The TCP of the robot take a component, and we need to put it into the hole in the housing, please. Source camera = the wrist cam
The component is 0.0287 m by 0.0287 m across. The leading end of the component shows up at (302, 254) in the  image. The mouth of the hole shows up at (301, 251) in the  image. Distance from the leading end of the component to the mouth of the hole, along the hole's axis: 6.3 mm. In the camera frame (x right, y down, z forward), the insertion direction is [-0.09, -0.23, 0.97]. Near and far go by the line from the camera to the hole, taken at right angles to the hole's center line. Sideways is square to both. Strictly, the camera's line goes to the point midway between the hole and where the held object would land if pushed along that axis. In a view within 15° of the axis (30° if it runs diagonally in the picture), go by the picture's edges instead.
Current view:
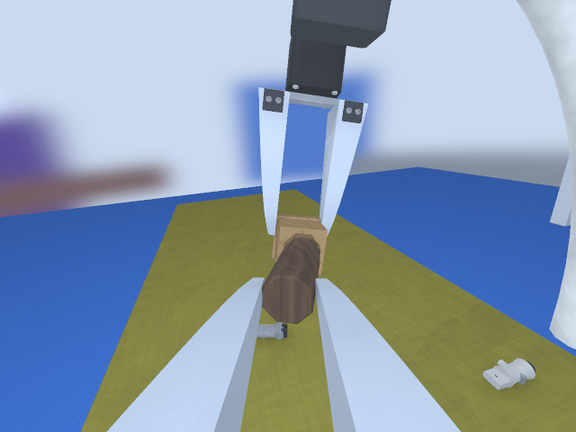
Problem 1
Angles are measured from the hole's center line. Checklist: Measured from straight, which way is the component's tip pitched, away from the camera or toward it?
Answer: The tip is pitched 6° away from the camera.
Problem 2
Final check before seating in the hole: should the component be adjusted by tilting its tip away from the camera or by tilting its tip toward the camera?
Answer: It should be adjusted by tilting its tip 6° toward the camera.
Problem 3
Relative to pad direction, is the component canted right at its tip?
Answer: yes
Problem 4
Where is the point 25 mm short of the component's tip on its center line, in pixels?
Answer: (298, 266)
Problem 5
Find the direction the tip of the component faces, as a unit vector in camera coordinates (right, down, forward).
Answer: [0.18, -0.21, 0.96]
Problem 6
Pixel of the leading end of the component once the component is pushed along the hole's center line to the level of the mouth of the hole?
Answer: (301, 251)
